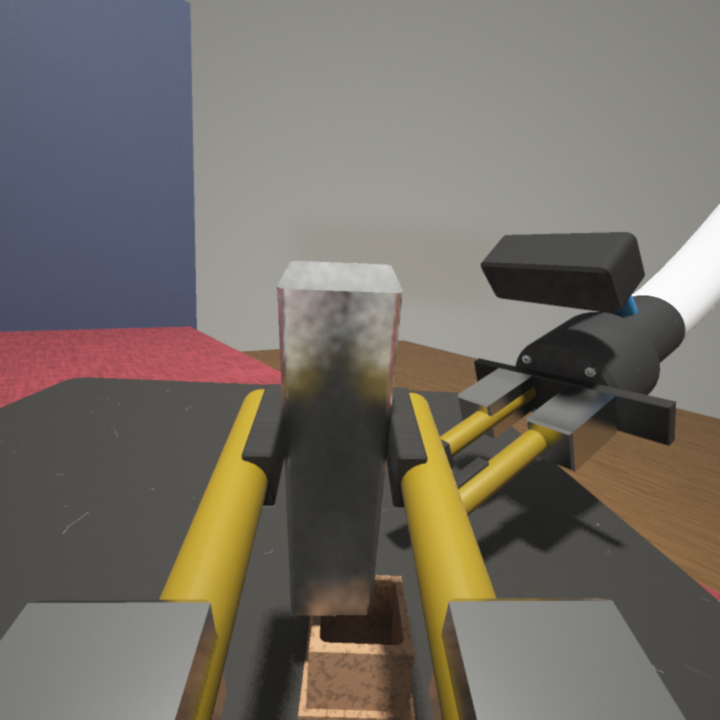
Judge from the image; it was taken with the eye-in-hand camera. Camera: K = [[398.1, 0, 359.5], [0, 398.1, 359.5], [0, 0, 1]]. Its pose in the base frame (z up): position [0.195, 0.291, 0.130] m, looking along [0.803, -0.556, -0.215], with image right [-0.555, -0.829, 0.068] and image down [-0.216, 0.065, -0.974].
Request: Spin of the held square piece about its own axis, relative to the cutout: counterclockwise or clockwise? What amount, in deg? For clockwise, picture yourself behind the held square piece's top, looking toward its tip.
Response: Counterclockwise, 1.7°
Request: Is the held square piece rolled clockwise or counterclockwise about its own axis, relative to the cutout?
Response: Counterclockwise
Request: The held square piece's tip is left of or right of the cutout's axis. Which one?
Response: Left
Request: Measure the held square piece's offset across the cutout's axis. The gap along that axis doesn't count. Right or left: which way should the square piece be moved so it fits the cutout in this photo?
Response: right
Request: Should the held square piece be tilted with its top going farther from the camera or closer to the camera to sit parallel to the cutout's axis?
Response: Farther
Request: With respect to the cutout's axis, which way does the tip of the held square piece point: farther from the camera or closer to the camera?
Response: Farther
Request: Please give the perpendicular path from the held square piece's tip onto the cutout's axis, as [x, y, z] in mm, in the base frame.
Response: [-7.9, -6.7, 0.0]
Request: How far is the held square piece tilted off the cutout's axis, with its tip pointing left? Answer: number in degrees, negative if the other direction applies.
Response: -0.7
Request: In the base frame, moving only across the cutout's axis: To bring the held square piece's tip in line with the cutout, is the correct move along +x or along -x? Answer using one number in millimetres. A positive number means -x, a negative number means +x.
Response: 7.9
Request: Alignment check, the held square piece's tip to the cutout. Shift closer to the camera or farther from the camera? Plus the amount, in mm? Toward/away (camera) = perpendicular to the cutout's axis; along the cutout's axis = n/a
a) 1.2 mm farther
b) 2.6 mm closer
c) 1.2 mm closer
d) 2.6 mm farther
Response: b
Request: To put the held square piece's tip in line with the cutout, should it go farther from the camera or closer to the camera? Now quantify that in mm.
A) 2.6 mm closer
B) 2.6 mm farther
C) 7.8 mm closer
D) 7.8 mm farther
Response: A
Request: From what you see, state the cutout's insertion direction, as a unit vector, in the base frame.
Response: [0.00, 0.00, -1.00]
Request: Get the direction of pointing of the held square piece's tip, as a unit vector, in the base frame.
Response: [0.19, -0.14, -0.97]
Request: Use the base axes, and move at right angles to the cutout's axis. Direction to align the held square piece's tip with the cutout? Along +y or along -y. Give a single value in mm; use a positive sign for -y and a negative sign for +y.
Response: 6.7
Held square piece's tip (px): (332, 577)
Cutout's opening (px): (360, 608)
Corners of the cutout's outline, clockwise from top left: (324, 577), (395, 580), (404, 645), (318, 642)
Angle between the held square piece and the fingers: 90.0°
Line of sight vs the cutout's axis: 45.7°
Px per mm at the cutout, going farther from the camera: 2.5
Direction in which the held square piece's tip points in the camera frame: [-0.05, 0.90, 0.44]
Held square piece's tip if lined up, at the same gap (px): (362, 585)
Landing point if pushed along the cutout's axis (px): (330, 599)
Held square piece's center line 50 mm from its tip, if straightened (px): (341, 435)
